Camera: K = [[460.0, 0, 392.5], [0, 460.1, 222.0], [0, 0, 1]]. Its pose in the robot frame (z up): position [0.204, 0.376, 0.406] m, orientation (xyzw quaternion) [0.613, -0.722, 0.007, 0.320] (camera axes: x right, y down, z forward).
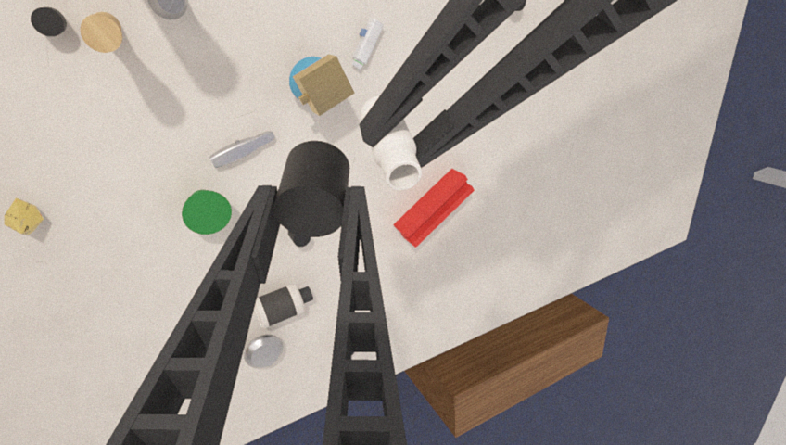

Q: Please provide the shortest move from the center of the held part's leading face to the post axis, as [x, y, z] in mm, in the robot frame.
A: [-15.4, -27.9, 2.5]

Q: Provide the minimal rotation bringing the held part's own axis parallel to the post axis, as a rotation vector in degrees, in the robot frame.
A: [12, 1, 4]

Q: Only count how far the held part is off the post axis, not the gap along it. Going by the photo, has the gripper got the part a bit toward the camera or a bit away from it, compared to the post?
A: A bit toward the camera, 22 mm.

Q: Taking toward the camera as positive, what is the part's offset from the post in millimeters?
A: 22 mm

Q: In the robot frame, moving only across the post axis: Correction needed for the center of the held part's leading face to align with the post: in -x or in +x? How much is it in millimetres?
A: 15 mm -x

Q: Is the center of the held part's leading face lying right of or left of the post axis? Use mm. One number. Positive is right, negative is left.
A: -24

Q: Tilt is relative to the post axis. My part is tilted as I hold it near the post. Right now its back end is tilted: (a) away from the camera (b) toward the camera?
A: b

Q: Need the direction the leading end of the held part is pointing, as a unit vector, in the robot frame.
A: [0.31, -0.47, -0.83]

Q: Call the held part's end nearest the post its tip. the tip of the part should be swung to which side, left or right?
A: left

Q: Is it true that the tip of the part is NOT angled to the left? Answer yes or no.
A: yes
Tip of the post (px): (404, 176)
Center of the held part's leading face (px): (318, 166)
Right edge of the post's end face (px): (421, 171)
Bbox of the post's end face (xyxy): [386, 161, 421, 190]
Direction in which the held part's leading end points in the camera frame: [0.01, -0.71, 0.71]
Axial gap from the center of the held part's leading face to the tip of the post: 11 mm
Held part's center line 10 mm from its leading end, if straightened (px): (322, 189)
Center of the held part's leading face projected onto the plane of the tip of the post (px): (314, 144)
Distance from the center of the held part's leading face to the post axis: 32 mm
